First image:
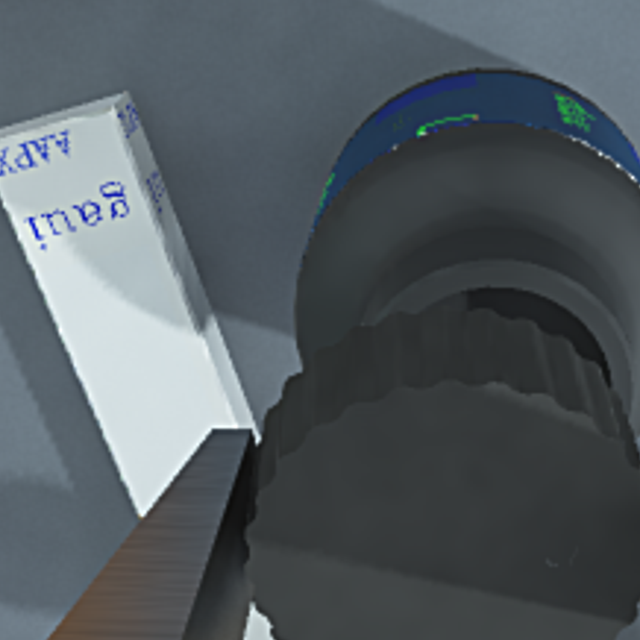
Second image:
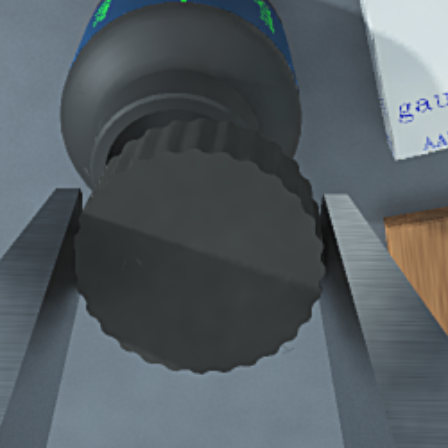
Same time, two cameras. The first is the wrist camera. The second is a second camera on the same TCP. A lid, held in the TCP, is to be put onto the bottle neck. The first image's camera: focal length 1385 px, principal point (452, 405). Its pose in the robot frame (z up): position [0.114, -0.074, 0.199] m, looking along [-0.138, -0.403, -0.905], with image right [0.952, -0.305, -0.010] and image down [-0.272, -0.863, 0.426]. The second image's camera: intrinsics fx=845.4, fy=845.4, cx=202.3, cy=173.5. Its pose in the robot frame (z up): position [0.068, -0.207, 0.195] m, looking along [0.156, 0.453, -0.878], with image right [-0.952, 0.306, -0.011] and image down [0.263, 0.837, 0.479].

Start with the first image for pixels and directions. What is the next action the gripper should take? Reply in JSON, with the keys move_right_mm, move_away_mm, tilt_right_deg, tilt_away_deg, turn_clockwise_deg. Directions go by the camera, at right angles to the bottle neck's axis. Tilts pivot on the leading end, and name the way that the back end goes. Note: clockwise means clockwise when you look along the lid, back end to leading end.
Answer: {"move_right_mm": 5.2, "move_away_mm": -0.1, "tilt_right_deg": -4, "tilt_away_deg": -6, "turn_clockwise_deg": 0}
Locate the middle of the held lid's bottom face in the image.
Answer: (445, 475)
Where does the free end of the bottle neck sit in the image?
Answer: (494, 397)
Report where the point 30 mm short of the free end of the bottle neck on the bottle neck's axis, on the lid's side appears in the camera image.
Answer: (499, 533)
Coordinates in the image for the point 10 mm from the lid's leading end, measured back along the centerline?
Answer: (451, 535)
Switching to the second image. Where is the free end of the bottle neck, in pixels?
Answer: (176, 174)
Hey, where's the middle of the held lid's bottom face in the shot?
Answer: (204, 227)
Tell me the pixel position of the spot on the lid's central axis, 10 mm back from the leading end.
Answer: (198, 256)
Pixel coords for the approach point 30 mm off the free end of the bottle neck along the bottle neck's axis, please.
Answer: (169, 268)
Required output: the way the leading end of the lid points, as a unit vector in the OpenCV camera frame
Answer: [0.08, -0.38, 0.92]
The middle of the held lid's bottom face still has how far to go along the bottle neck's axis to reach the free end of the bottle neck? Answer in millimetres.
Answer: 18.5 mm
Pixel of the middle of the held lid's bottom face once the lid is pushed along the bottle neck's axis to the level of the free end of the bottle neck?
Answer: (205, 174)
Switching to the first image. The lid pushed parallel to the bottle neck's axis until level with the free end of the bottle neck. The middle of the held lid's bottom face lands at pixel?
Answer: (447, 398)
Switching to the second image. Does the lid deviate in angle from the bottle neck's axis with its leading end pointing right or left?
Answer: Right
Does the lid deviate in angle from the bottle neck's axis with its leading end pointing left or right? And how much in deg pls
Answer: Right, 4°
